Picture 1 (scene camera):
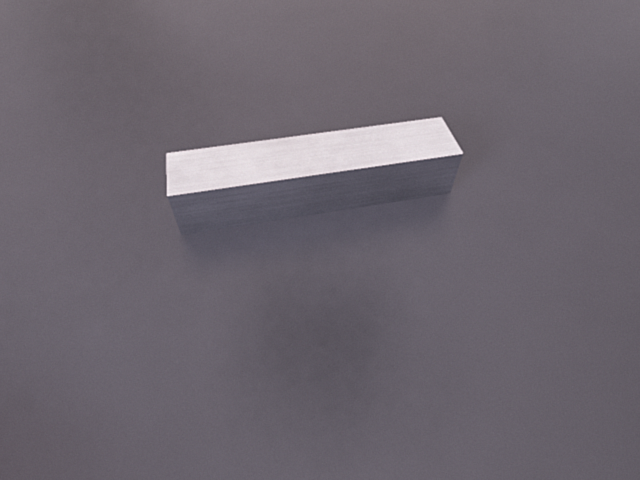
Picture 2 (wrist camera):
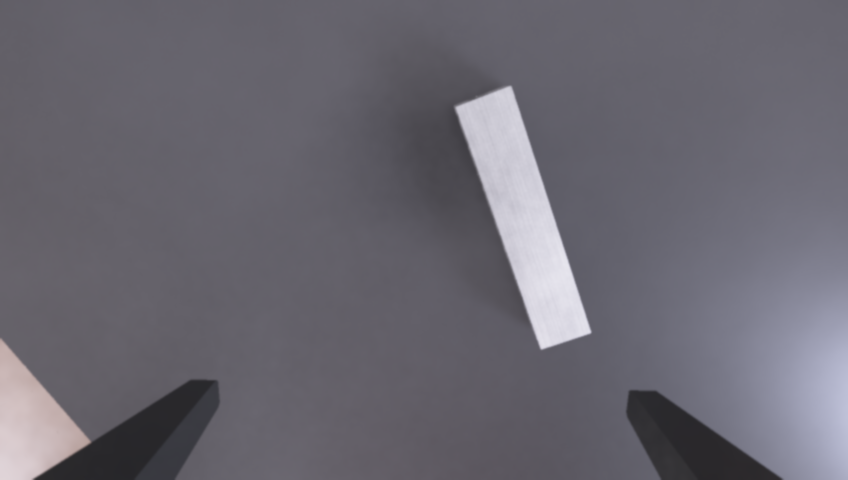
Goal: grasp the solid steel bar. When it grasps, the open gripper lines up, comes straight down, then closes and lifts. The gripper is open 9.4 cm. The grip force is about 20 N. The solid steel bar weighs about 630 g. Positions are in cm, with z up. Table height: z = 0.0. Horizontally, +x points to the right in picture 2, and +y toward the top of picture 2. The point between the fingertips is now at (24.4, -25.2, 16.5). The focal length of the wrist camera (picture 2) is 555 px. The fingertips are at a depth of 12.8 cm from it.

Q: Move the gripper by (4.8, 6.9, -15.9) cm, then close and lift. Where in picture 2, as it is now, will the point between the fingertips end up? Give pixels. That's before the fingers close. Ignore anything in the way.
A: (528, 87)

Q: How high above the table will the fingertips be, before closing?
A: 0.5 cm

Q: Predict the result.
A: A finger catches its edge, and pushes it aside.

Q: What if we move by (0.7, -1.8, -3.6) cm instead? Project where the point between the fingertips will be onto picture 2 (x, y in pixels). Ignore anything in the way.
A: (448, 385)

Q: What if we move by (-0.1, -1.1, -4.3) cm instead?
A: (419, 353)
